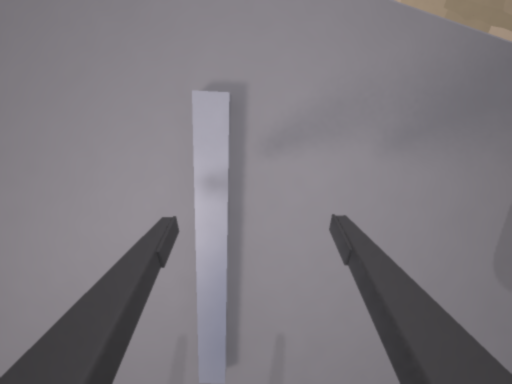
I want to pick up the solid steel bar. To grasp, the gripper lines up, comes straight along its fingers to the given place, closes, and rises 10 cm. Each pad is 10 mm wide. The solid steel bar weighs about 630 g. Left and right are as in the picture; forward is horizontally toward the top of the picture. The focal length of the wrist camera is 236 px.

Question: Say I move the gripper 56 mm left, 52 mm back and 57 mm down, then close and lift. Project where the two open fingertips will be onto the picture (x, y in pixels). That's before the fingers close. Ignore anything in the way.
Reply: (135, 256) and (232, 255)

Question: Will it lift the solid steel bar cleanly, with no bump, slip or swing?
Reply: Yes.

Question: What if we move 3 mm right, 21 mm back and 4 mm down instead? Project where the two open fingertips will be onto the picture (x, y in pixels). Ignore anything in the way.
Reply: (189, 257) and (330, 255)

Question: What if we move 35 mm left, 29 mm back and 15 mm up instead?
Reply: (99, 294) and (261, 292)

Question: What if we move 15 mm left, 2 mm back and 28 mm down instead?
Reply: (168, 209) and (292, 208)

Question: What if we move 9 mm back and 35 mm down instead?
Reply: (195, 215) and (312, 214)

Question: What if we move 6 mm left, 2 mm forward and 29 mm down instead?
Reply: (183, 201) and (306, 200)

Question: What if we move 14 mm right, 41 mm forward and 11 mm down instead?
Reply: (204, 138) and (357, 137)
